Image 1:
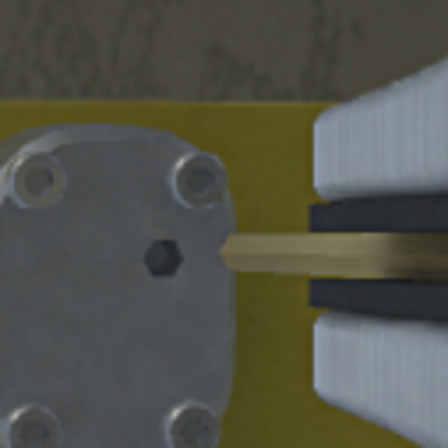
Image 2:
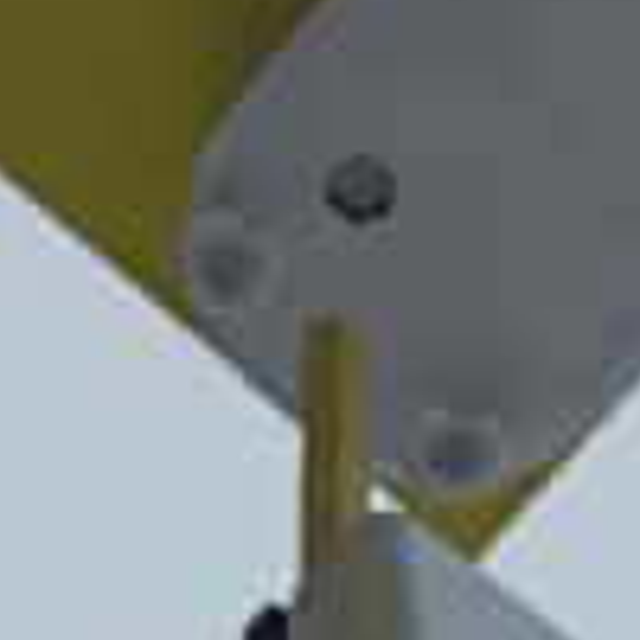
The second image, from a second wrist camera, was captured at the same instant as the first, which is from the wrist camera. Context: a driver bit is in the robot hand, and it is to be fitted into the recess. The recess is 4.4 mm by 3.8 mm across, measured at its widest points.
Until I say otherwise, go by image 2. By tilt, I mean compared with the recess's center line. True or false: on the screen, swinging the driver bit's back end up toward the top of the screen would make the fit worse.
False
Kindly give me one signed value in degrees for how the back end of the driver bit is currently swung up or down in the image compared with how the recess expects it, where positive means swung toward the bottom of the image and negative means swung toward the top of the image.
+9°
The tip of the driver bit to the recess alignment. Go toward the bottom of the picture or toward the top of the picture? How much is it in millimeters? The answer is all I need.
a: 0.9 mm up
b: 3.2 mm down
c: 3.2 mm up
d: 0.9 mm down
c
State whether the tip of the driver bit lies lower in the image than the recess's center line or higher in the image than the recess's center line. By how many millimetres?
3.2 mm lower
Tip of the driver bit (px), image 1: (238, 252)
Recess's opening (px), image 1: (163, 258)
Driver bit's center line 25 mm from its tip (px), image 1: (318, 254)
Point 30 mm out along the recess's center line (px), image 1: (286, 287)
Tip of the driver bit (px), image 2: (332, 343)
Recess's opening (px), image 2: (360, 189)
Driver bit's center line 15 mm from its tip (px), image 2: (334, 464)
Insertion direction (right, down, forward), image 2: [0.09, -0.31, 0.95]
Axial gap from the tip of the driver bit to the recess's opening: 23.7 mm
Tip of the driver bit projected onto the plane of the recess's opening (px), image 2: (356, 244)
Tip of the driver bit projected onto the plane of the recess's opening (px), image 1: (146, 233)
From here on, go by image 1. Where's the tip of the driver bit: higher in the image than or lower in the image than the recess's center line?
Higher
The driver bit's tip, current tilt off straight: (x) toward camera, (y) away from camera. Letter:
y
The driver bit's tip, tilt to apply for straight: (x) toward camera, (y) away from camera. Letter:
x
